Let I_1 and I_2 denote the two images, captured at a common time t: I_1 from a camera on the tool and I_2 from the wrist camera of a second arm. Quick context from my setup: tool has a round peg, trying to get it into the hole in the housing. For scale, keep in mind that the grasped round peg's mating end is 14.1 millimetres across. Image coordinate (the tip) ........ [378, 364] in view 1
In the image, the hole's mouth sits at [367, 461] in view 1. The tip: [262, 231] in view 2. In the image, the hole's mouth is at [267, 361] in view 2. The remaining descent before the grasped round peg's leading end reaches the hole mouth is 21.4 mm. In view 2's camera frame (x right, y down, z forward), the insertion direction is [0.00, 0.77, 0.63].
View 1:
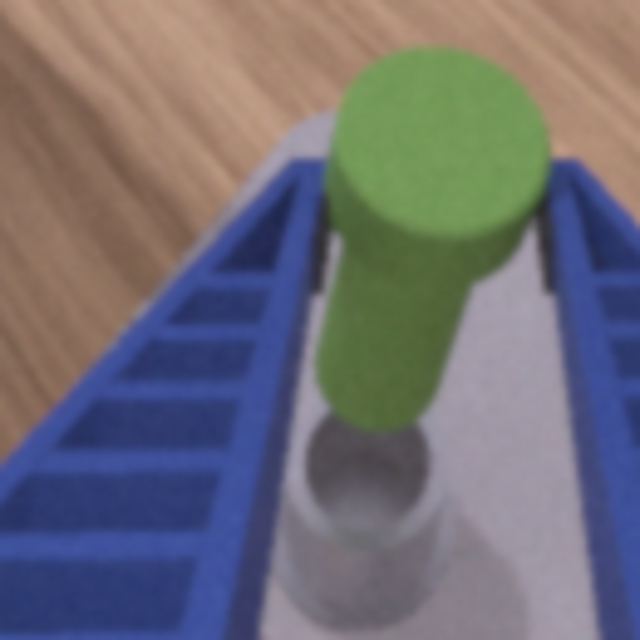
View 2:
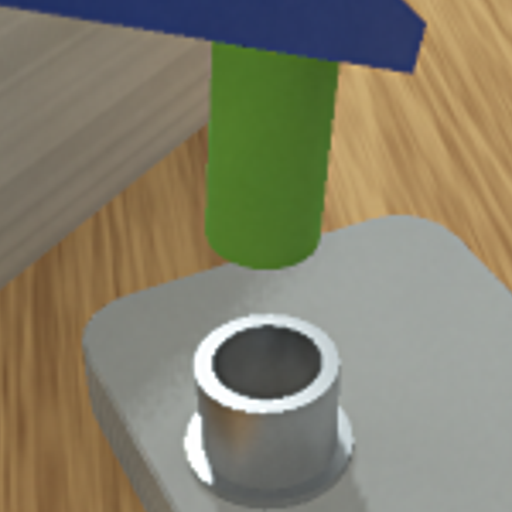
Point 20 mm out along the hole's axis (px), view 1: [377, 371]
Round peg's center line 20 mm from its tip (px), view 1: [408, 260]
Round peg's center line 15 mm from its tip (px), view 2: [270, 131]
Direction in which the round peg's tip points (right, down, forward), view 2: [-0.09, 0.74, 0.66]
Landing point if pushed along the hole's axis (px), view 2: [267, 361]
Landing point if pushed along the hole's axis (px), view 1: [368, 461]
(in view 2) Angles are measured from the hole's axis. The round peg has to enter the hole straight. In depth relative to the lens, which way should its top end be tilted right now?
Away from the lens
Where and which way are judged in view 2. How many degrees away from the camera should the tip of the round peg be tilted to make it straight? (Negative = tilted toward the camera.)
-3°
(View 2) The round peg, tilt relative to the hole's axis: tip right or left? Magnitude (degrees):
5° left
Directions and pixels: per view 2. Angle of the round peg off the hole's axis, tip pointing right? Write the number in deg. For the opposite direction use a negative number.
-5
